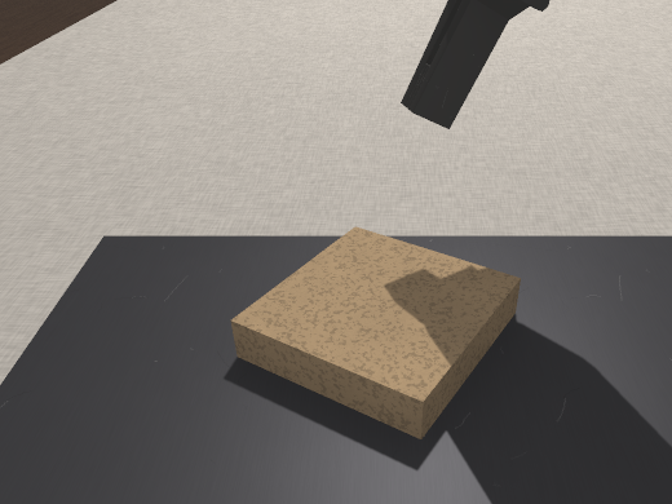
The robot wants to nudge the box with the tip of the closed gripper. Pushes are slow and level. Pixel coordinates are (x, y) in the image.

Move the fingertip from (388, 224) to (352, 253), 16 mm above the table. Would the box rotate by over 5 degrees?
Yes.
